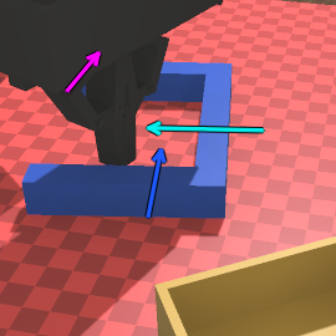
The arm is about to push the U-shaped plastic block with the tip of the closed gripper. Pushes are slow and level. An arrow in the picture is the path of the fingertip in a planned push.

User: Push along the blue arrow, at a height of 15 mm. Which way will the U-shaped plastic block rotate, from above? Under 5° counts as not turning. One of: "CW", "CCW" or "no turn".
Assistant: no turn
